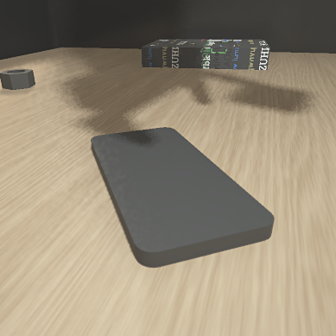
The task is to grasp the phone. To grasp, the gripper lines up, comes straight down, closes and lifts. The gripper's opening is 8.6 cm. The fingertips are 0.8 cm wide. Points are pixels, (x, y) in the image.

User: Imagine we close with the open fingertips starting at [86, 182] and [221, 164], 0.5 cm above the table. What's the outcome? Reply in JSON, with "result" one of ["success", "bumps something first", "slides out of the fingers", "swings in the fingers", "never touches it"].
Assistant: {"result": "success"}
